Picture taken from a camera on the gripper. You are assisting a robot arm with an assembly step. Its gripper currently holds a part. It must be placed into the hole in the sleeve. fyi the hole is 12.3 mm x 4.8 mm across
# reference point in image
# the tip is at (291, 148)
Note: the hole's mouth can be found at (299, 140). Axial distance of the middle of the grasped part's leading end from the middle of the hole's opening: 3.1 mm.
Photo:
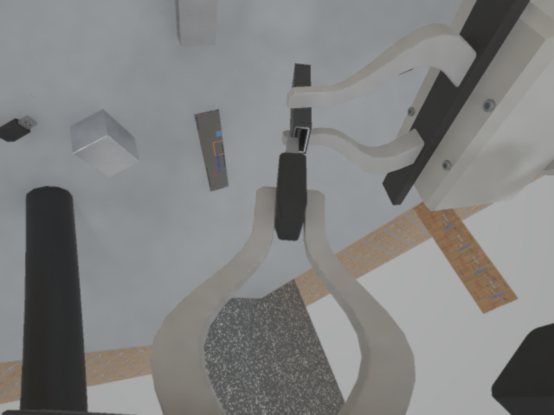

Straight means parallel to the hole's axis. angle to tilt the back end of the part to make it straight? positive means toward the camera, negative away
-3°
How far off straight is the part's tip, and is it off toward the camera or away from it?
3°, away from the camera
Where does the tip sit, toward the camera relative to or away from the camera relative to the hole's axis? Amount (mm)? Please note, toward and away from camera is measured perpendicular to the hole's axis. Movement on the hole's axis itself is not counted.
Away, 2 mm
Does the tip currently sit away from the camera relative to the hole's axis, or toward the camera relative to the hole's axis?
Away
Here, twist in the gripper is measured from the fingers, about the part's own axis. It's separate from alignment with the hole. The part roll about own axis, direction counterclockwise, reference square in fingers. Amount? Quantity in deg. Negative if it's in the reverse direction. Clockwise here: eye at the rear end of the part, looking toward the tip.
0
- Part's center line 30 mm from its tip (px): (290, 206)
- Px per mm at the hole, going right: 2.5
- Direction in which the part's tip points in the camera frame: [0.04, -0.77, 0.63]
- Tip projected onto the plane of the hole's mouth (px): (291, 143)
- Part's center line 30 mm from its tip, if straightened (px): (289, 209)
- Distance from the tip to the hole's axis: 4 mm
